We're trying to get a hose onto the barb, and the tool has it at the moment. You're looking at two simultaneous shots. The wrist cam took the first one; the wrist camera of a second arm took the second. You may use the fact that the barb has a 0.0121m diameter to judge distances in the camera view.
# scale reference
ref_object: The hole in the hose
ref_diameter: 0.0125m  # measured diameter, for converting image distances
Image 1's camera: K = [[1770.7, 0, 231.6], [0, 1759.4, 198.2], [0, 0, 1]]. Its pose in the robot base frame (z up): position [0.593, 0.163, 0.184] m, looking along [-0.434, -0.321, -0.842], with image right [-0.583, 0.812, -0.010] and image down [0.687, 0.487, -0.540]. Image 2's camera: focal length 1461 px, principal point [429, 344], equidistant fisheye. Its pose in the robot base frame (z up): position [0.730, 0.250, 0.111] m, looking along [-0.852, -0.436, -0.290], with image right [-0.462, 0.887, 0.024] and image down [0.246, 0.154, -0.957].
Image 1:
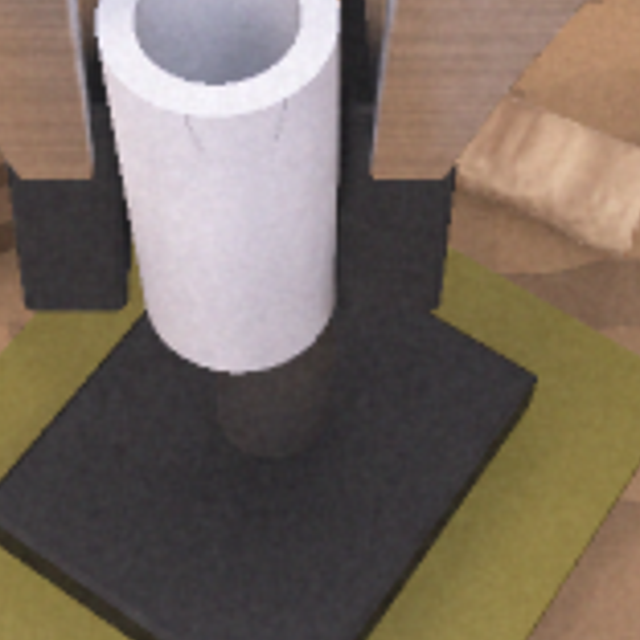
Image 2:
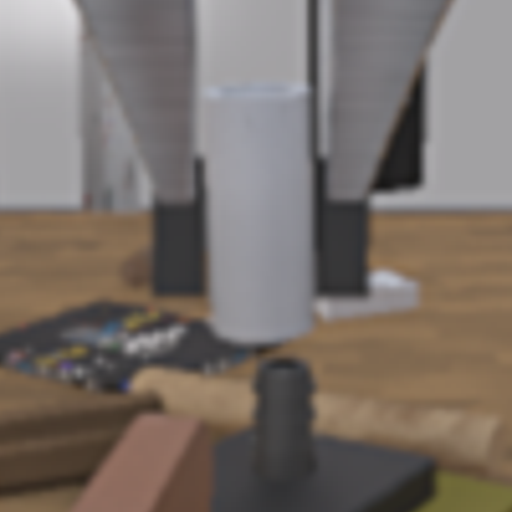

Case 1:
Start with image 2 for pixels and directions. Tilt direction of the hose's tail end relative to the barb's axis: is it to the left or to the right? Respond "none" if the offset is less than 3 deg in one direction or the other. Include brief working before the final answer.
Lower end at [264, 327]
30 mm back along its center line: [257, 157]
If it were straight, that would be at [263, 156]
The difference has a component of 6.0 px to the left
At about 5.92 px/mm, that's 6.0 / 5.92 = 1.0 mm
Its tail end leans asin(1.0 / 30) = 2° that way, so its lower end points to the right
Answer: none
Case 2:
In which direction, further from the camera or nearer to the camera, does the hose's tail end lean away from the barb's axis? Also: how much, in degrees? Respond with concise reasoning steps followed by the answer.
If it were straight, the hose would be seen about 74° from end-on
It's seen about 73° from end-on
Its tail end leans 74 - 73 = 1° nearer to the camera, so its lower end points further from the camera
Answer: nearer, 1 deg
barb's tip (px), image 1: [275, 318]
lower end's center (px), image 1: [240, 287]
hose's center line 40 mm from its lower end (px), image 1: [218, 28]
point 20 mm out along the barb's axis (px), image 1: [278, 209]
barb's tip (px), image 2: [283, 364]
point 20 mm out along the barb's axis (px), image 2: [283, 253]
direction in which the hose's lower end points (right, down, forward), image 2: [0.01, 0.95, 0.31]
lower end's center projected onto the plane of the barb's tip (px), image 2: [264, 365]
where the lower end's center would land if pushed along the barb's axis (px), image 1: [240, 322]
